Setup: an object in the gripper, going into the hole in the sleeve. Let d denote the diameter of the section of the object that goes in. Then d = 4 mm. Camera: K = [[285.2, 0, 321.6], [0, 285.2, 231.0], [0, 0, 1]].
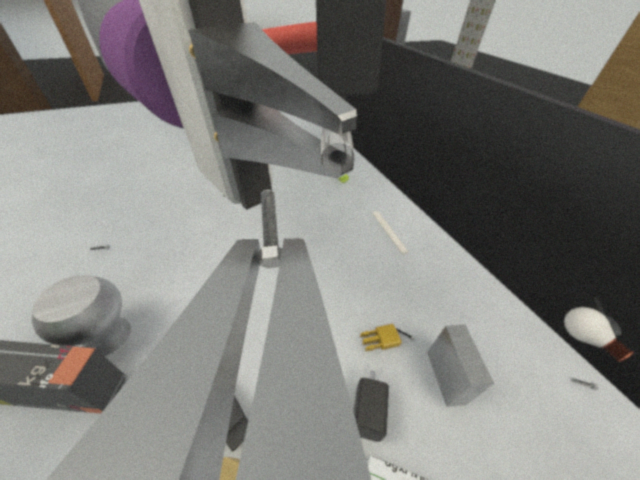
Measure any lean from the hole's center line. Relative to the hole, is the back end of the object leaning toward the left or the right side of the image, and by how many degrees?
Toward the right side, 11 degrees
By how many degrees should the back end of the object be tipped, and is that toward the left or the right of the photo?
11°, toward the left.
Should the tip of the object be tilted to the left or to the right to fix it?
The tip should be tilted to the right.
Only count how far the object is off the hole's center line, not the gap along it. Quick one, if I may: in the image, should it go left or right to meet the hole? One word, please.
right
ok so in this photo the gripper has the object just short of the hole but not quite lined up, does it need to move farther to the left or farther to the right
farther to the right
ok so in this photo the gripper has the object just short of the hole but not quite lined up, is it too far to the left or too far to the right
too far to the left
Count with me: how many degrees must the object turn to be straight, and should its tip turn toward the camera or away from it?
18 degrees, away from the camera.
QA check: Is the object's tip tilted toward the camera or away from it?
The tip is tilted 18° toward the camera.
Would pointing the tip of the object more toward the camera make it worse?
Yes
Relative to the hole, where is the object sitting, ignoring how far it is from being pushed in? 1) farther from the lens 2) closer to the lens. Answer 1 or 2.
1
